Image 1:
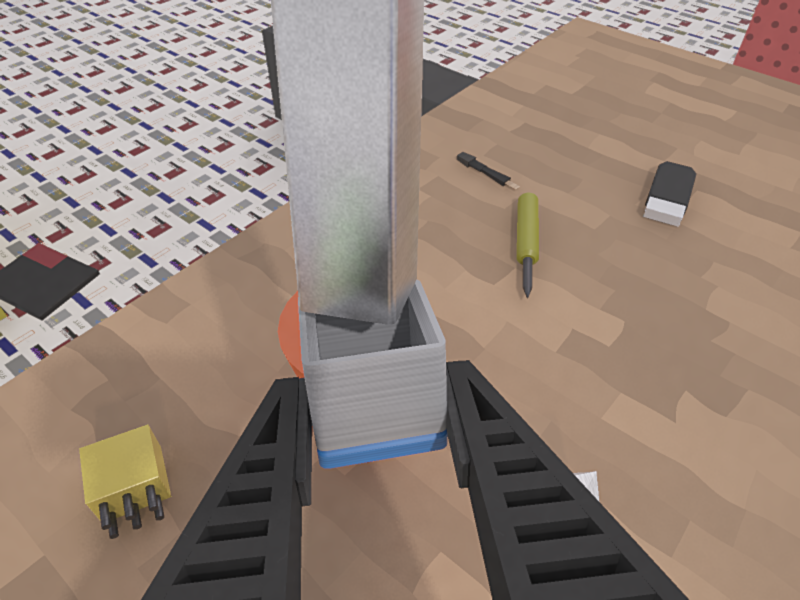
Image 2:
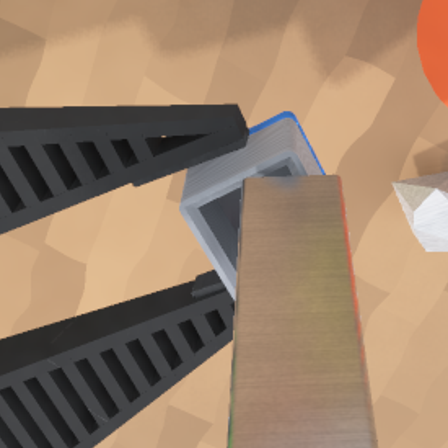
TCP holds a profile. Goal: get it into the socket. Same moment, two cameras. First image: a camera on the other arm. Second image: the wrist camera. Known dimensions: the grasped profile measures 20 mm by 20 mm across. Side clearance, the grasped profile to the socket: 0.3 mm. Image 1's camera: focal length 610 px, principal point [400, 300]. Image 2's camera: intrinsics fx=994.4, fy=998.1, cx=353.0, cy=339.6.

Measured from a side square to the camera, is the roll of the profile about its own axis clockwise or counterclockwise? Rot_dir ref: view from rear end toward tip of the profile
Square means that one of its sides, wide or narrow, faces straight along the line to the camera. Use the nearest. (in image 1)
clockwise

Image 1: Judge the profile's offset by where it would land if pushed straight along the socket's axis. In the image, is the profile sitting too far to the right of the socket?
No

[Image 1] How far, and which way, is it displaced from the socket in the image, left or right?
0.7 mm left

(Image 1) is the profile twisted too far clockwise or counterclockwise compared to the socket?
clockwise

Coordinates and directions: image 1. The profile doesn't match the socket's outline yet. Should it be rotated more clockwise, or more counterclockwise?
It should be rotated more counterclockwise.

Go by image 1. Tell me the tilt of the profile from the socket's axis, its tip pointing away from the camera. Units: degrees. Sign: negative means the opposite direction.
+1

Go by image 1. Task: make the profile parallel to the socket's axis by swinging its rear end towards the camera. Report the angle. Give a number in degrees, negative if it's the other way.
-1

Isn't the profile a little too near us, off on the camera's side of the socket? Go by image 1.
No

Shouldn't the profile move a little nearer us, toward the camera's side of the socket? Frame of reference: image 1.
Yes

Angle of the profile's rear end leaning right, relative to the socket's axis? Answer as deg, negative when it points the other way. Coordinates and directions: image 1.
+3
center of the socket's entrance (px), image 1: [366, 317]
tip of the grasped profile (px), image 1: [360, 292]
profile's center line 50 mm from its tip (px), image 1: [352, 32]
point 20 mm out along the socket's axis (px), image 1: [357, 226]
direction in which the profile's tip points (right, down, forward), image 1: [-0.01, 0.85, 0.53]
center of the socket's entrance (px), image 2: [265, 231]
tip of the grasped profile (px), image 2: [293, 221]
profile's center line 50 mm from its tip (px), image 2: [299, 364]
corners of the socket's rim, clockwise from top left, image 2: [196, 211], [286, 167], [331, 250], [245, 290]
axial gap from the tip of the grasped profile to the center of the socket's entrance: 0.22 cm
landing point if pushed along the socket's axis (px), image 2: [293, 216]
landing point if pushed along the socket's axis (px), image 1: [361, 301]
